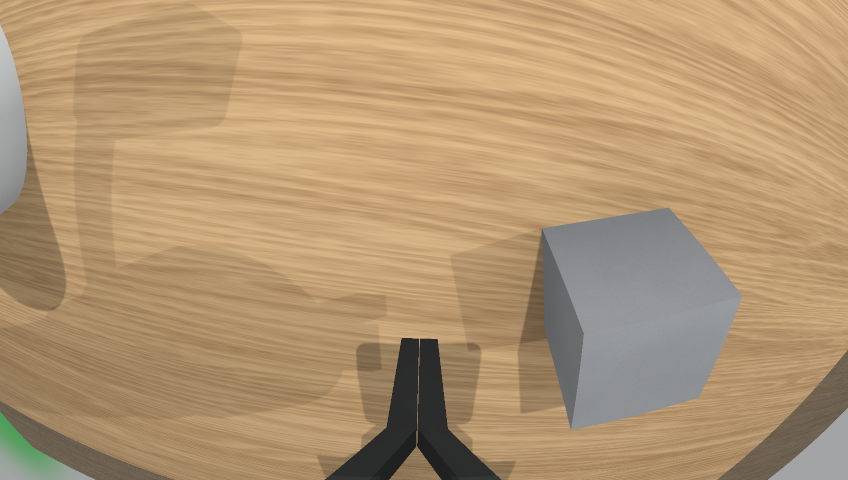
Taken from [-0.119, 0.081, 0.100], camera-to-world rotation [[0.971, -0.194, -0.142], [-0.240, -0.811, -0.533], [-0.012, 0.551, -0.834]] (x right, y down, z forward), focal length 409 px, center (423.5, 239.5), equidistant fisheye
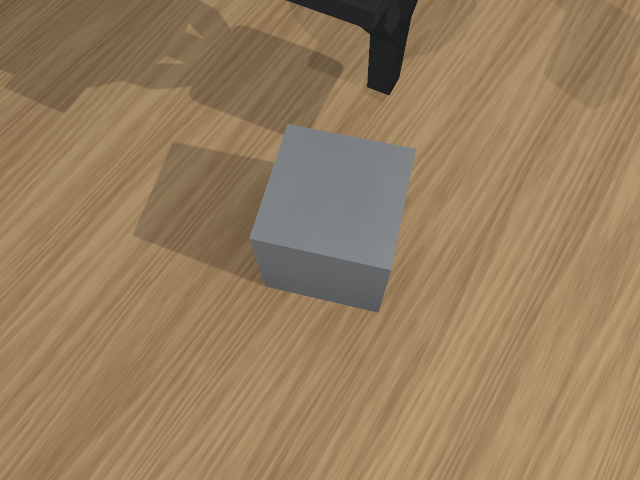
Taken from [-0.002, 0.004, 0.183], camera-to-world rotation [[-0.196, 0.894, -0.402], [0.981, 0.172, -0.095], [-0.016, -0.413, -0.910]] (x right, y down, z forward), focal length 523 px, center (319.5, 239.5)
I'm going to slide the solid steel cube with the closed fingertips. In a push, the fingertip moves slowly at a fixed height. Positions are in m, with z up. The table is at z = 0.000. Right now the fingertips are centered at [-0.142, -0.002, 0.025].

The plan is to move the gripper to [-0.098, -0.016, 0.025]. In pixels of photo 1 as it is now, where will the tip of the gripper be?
[577, 353]

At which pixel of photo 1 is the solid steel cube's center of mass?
[627, 316]

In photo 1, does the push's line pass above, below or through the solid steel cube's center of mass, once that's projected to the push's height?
Below it

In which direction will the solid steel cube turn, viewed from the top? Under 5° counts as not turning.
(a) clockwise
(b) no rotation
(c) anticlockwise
c

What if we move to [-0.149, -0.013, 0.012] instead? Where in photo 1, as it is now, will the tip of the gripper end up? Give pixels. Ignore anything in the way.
[407, 344]

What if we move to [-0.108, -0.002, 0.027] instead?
[544, 333]

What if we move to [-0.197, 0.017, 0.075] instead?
[153, 479]

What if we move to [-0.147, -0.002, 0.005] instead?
[404, 304]

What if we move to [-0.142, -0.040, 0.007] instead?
[445, 378]

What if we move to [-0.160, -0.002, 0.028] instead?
[357, 367]
